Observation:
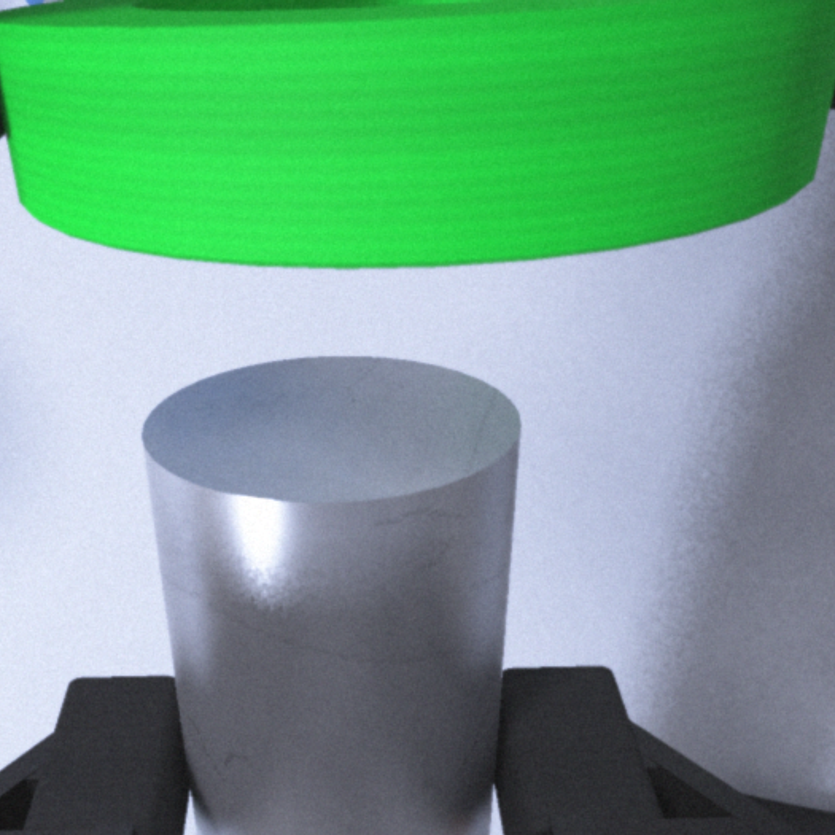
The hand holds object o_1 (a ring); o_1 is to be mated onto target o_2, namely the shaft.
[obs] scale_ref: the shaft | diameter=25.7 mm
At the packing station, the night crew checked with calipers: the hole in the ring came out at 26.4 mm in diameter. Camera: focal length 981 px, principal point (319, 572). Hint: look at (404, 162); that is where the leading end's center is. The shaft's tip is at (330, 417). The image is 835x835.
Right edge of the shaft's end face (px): (519, 413)
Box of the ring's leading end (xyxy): [23, 104, 815, 271]
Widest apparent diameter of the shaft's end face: 379 px
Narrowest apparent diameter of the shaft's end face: 146 px
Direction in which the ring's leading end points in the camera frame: [0.05, 0.84, 0.54]
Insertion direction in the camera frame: [0.03, 0.86, 0.52]
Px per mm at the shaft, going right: 14.6
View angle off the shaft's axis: 68°
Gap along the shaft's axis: 17.2 mm
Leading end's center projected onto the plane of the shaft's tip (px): (401, 459)
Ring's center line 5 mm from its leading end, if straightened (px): (405, 55)
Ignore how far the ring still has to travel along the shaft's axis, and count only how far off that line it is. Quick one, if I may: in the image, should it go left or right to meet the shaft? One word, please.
left
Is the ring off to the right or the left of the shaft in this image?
The right
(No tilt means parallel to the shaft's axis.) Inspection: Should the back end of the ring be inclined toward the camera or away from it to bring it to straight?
The back end should be inclined 2° away from the camera.
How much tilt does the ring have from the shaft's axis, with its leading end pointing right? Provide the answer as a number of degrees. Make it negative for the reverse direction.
1
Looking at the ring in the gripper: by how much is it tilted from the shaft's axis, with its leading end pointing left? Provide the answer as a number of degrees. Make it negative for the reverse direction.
-1
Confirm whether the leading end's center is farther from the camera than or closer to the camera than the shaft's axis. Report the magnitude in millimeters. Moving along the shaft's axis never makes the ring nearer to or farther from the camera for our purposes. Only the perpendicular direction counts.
7.1 mm closer
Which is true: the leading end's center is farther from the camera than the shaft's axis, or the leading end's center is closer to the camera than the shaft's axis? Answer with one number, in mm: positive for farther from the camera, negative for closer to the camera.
-7.1
